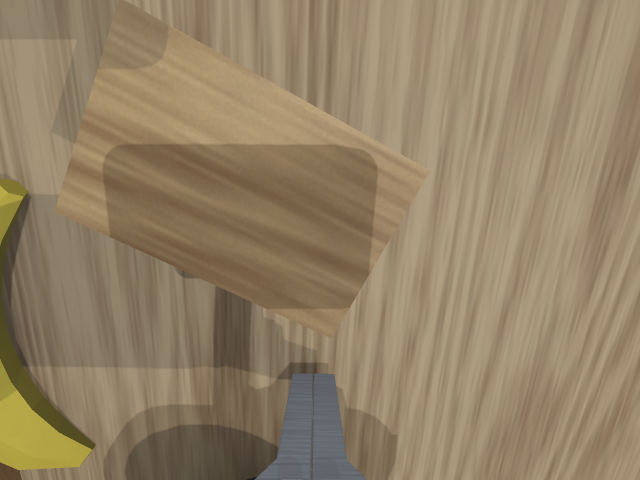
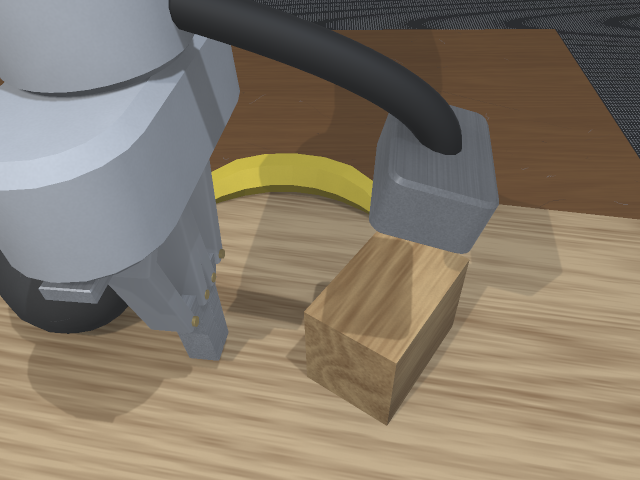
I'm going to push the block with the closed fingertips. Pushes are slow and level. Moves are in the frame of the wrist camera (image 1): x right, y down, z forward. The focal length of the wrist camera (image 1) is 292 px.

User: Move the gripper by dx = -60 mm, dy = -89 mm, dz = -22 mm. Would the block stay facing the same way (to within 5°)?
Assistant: No.

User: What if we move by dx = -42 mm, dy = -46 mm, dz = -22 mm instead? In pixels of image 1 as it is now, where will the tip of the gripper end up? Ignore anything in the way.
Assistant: (194, 290)
